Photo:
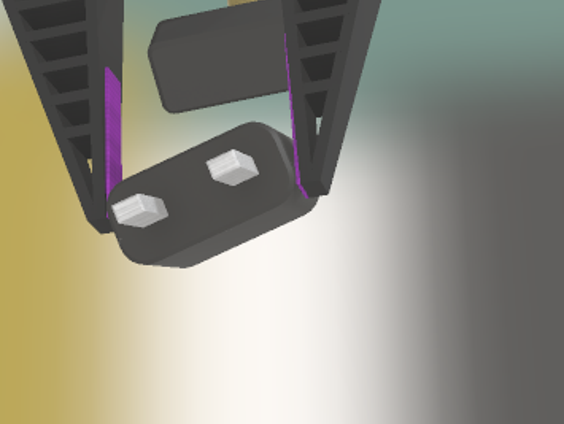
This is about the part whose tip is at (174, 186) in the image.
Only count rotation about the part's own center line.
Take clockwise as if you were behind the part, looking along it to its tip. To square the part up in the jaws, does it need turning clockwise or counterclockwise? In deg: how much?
15 degrees counterclockwise
